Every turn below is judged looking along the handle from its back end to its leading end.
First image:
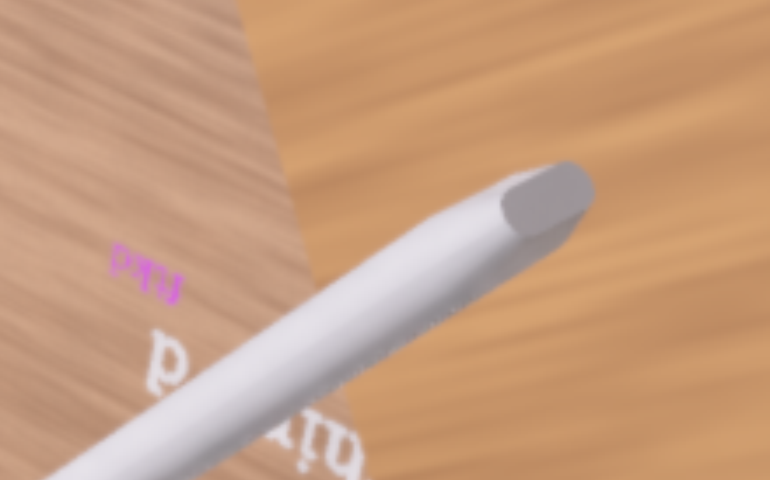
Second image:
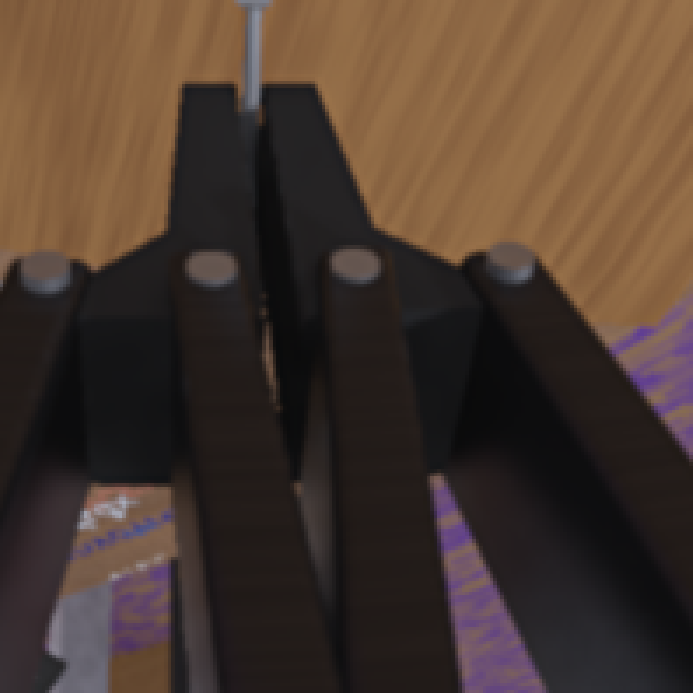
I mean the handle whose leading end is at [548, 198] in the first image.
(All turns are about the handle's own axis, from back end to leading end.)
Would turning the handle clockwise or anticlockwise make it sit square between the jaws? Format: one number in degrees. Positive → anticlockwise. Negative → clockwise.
6
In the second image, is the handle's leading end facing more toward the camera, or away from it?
Away
